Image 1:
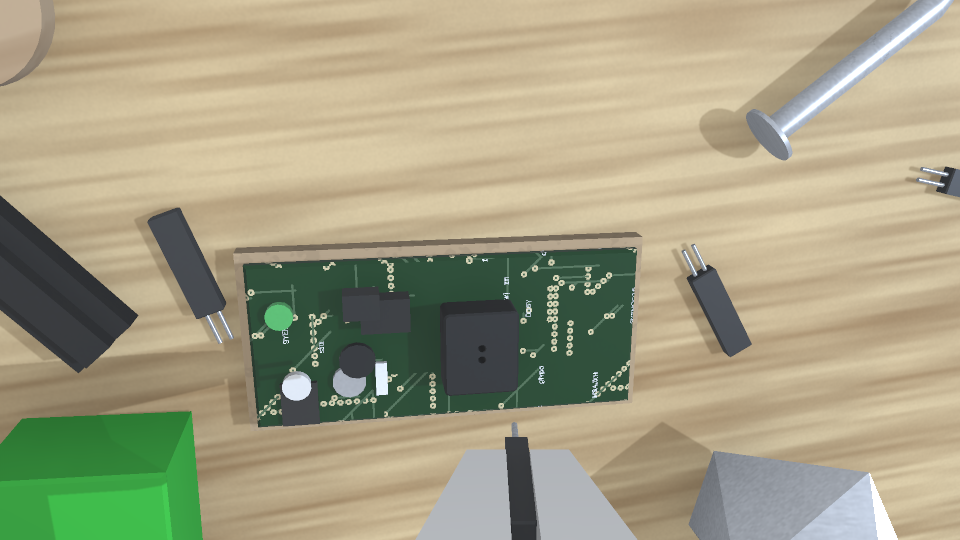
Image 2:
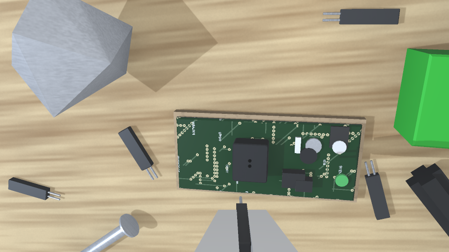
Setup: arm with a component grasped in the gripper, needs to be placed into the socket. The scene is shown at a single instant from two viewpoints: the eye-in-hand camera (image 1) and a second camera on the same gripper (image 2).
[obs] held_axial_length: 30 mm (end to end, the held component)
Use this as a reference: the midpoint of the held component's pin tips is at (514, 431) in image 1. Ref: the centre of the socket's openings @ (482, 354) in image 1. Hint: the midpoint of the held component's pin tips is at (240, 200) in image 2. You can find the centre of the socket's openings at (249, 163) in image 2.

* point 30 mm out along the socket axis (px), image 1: (509, 423)
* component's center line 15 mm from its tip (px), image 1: (518, 481)
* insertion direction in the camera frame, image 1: [-0.16, -0.30, 0.94]
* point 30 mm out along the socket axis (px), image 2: (242, 194)
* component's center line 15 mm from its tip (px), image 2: (242, 223)
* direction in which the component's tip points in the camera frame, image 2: [0.00, -0.29, 0.96]
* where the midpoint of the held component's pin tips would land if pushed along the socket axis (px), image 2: (249, 164)
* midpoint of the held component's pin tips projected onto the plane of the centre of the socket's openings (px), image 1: (482, 352)

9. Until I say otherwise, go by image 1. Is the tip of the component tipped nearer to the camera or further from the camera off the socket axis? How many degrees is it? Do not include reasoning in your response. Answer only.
3° further

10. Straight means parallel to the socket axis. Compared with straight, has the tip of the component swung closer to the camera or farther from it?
farther
